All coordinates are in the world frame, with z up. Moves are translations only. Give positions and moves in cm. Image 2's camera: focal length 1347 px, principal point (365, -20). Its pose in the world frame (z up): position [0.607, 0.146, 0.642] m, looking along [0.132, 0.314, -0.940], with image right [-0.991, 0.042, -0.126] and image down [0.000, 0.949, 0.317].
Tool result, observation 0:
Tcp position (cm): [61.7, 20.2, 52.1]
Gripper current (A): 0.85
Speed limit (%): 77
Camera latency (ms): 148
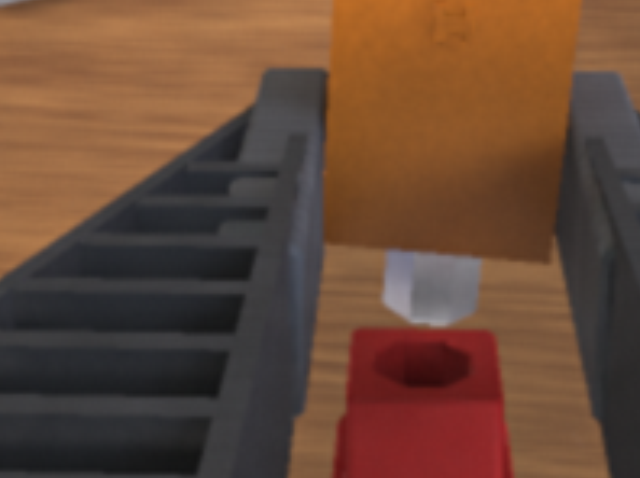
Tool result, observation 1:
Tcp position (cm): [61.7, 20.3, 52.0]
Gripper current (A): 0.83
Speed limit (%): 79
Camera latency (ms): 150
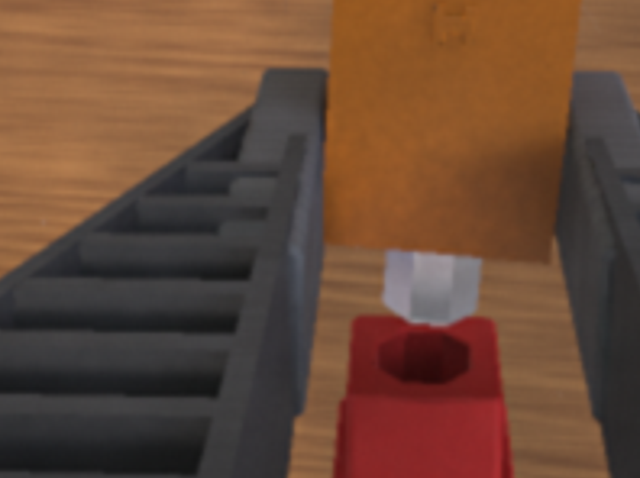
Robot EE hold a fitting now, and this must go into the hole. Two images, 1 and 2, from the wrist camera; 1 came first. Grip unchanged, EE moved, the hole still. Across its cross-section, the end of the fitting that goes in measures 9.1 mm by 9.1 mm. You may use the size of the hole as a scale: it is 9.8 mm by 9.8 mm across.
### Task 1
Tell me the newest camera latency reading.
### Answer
150 ms
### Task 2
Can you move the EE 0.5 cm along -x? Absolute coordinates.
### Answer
[61.2, 20.3, 52.0]
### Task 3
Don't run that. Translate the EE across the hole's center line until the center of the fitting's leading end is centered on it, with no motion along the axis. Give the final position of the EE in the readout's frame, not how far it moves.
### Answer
[61.8, 20.3, 51.6]
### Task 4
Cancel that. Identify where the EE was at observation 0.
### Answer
[61.7, 20.2, 52.1]
